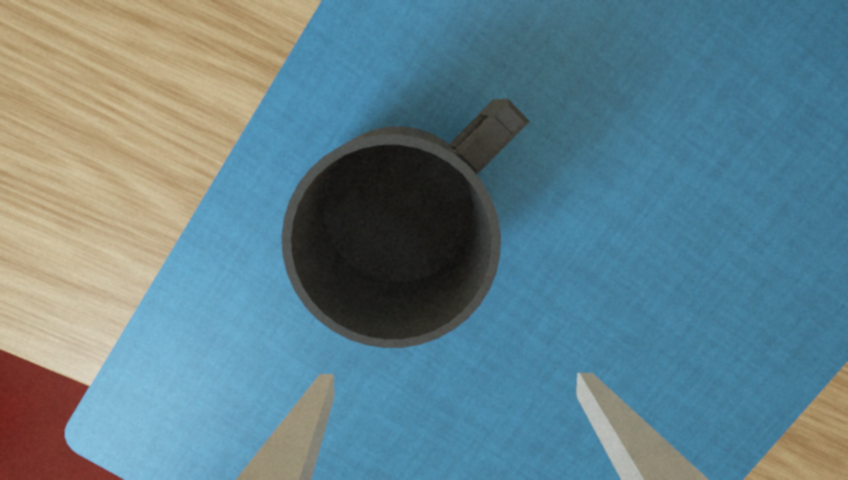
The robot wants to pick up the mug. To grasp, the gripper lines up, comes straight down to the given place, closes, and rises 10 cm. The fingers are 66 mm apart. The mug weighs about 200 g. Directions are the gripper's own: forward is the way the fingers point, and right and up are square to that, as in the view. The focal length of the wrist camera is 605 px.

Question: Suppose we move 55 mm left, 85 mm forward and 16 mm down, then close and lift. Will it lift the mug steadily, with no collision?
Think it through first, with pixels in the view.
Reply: Open fingertips: (230, 326) and (390, 326)
Their height above the table: 59 mm
Way in: a finger hits the mug at (390, 338).
Answer: No

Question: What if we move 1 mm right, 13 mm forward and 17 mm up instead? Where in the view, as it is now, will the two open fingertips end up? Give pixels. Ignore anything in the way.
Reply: (342, 309) and (573, 308)

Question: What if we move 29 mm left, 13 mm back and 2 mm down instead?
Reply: (211, 416) and (474, 414)

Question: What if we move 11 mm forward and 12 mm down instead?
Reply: (340, 405) and (565, 404)

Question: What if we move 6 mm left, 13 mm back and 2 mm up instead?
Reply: (302, 399) and (566, 397)
